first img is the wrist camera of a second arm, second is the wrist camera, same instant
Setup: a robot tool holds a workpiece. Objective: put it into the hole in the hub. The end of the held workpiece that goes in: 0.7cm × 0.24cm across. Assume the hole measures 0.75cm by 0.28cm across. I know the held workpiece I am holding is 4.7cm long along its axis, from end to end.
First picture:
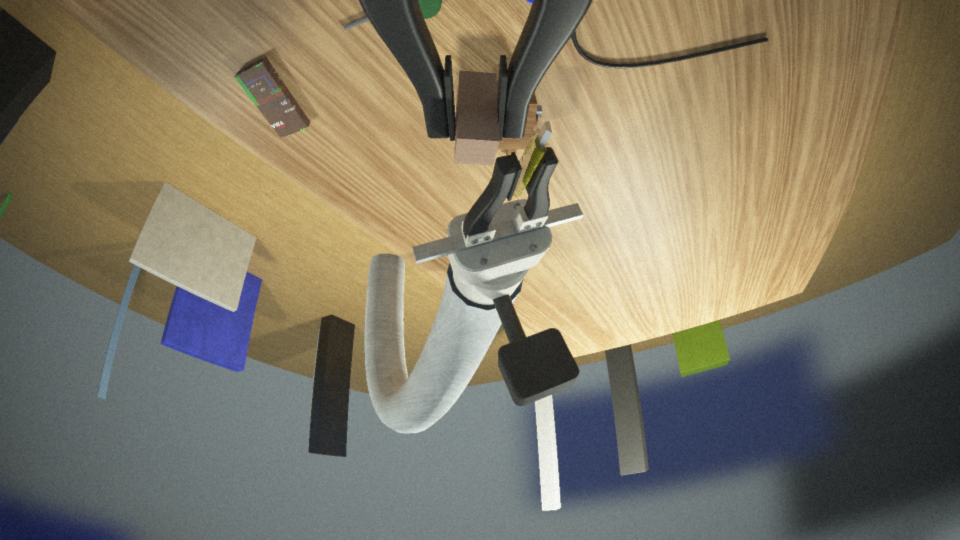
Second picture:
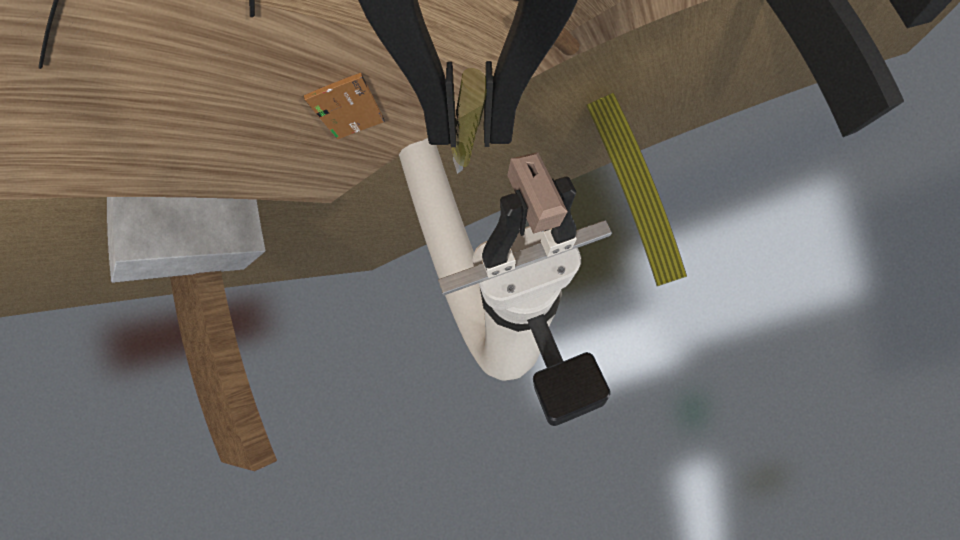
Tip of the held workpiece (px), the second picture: (457, 166)
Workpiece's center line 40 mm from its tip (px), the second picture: (472, 96)
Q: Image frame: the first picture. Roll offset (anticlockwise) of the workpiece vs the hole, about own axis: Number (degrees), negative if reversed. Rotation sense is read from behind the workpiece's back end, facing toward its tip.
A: -3
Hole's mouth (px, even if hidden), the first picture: (473, 119)
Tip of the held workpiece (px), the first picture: (548, 126)
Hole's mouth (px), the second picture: (532, 168)
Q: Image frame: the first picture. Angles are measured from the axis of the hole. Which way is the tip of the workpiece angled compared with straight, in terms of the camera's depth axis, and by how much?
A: Away from the camera, 4°
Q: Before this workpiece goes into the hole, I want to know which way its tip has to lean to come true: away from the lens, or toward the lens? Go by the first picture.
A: Toward the lens
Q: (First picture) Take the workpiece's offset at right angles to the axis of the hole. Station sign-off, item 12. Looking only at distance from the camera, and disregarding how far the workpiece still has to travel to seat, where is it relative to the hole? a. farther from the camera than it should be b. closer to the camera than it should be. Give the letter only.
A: a
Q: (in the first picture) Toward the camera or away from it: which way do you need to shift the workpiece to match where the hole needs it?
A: Toward
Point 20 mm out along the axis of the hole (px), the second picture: (541, 139)
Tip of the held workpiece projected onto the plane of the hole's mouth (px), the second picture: (457, 175)
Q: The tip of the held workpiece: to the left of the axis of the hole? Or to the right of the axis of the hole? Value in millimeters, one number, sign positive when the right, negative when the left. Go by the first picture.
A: +28
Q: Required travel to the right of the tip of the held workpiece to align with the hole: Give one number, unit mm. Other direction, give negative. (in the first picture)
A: -28
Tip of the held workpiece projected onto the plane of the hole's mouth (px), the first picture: (552, 115)
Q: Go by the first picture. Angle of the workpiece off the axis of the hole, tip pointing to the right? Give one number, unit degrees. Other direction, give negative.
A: +4
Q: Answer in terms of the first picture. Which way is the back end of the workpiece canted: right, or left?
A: It's canted left.
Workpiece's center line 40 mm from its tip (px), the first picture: (518, 179)
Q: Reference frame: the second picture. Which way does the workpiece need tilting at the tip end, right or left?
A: Right
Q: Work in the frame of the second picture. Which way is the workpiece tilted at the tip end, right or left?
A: Left
